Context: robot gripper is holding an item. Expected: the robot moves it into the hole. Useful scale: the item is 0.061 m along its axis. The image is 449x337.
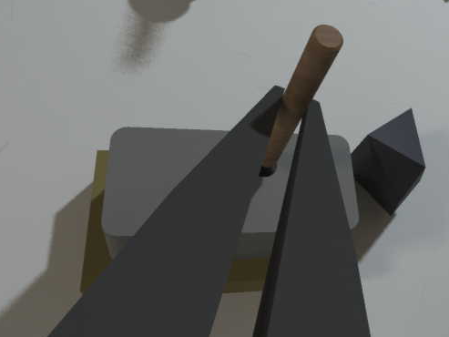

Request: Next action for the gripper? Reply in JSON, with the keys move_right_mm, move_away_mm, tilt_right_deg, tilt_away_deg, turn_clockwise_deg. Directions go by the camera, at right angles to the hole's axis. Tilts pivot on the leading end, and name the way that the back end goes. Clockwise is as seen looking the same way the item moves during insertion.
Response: {"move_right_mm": 0.0, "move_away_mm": 0.2, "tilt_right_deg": -1, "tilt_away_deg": 0, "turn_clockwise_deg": 0}
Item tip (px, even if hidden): x=266, y=157
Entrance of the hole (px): x=263, y=164
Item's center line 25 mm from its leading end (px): x=286, y=119
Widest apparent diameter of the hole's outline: 28 px
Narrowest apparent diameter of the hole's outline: 25 px
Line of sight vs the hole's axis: 25°
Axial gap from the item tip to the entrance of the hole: 5 mm
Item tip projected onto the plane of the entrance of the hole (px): x=263, y=165
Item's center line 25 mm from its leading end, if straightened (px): x=285, y=118
